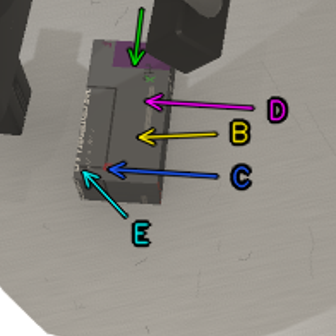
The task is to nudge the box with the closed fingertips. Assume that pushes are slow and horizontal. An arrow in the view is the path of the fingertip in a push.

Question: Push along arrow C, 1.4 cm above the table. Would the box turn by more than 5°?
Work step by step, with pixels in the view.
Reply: The push goes from (216, 176) to (110, 169).
In the view, it goes mostly left.
The center of mass is at (126, 121).
The push's line passes below the center of mass.
Pushing left, below the center of mass, turns it clockwise.
Answer: Yes.
